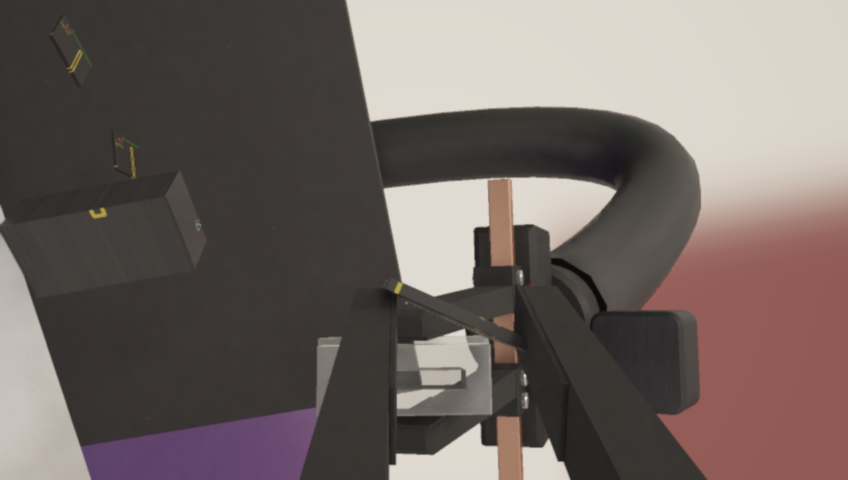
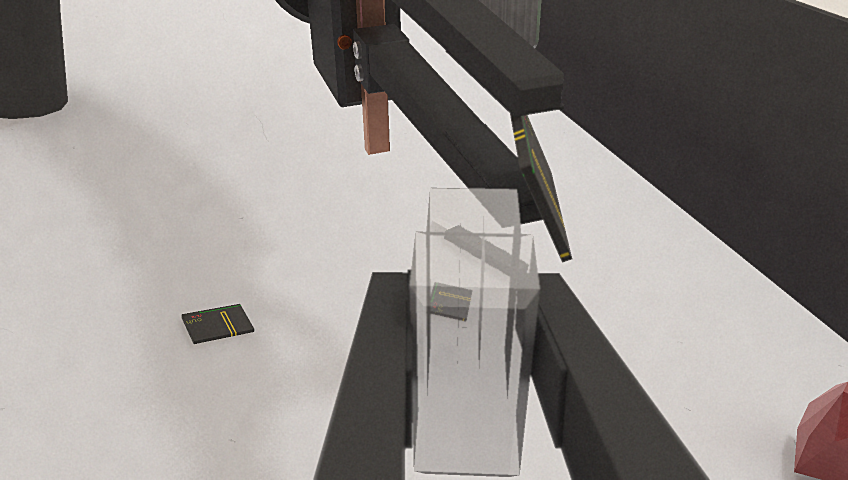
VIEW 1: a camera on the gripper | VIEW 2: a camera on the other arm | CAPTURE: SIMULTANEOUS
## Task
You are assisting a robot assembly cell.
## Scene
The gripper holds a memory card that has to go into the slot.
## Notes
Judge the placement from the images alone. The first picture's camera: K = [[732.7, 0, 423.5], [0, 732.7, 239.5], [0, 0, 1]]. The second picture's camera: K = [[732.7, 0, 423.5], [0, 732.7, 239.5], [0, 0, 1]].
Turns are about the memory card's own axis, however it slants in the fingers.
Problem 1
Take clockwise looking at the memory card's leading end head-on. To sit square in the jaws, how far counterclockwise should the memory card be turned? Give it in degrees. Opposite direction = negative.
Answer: -24.4
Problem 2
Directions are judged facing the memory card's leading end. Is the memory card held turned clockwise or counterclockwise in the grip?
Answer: Counterclockwise
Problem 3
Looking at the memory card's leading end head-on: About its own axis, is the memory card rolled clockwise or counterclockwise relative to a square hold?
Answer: Counterclockwise
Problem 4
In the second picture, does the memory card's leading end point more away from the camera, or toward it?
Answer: Toward
